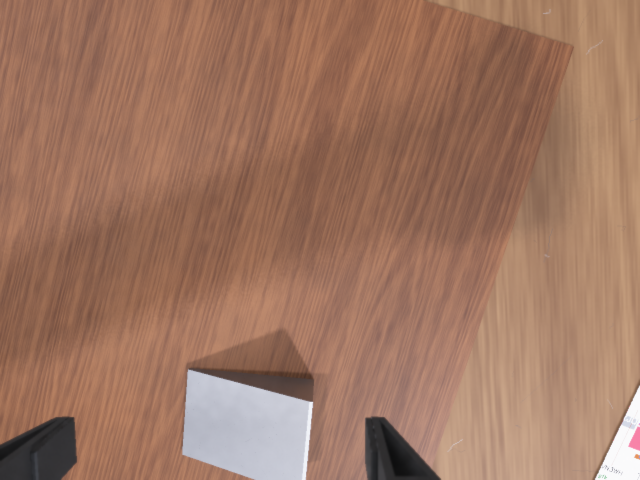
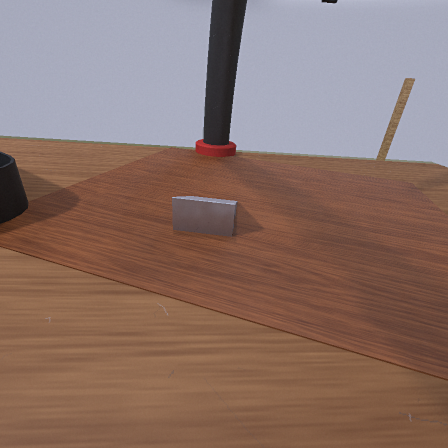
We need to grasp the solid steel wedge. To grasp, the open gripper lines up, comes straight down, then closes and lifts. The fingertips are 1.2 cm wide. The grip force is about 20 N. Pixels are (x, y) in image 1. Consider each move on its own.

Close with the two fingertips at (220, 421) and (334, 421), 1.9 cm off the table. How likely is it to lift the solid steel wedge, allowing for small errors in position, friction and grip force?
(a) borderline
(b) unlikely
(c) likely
b

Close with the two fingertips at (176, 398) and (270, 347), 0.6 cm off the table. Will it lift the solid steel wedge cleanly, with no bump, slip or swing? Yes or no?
No

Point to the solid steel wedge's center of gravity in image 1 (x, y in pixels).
(263, 426)
